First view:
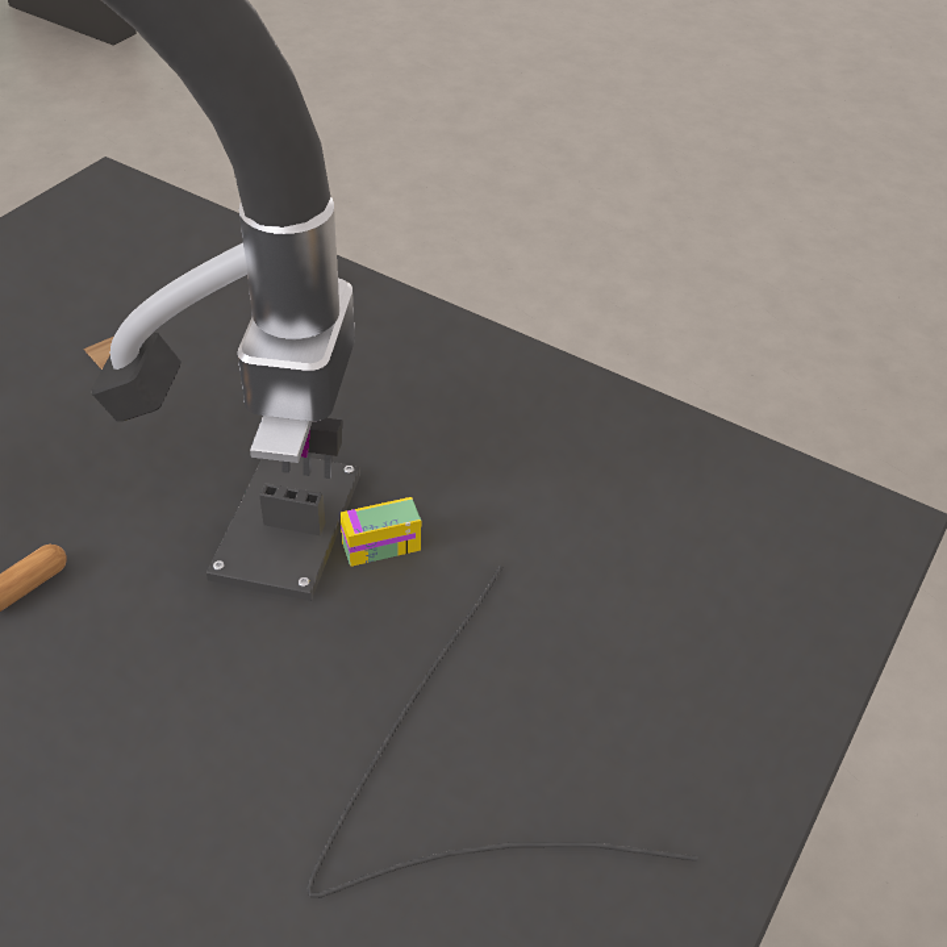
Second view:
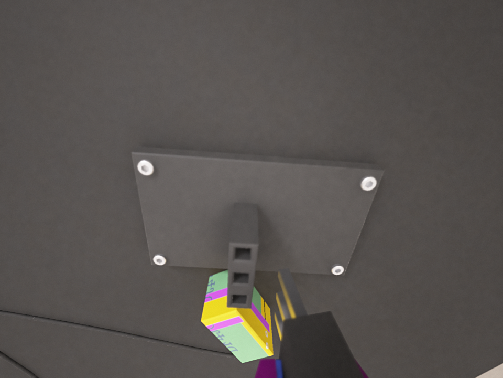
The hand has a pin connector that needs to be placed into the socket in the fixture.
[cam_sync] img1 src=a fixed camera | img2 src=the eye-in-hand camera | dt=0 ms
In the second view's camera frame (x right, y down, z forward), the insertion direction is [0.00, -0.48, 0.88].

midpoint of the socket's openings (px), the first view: (291, 493)
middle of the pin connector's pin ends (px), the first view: (307, 473)
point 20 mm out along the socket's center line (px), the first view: (288, 469)
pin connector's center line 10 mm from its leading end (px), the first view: (306, 459)
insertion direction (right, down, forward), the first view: [-0.04, 0.69, 0.72]
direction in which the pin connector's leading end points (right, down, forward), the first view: [-0.08, 0.81, 0.59]
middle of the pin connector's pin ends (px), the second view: (281, 294)
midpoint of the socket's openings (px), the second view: (241, 279)
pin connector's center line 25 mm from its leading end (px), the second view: (306, 373)
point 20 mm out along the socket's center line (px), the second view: (238, 336)
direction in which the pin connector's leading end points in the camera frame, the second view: [-0.18, -0.49, 0.85]
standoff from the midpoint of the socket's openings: 2 mm
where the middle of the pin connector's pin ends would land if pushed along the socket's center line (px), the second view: (280, 289)
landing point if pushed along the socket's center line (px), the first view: (307, 476)
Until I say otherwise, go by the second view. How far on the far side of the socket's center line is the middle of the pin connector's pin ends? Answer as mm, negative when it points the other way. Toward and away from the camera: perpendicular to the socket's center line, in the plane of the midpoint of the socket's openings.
6
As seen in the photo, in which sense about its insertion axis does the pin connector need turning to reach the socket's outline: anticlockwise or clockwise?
clockwise
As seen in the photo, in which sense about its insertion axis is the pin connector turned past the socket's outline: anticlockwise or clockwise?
anticlockwise
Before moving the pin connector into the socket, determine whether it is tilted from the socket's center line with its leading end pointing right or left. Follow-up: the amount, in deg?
left, 10°
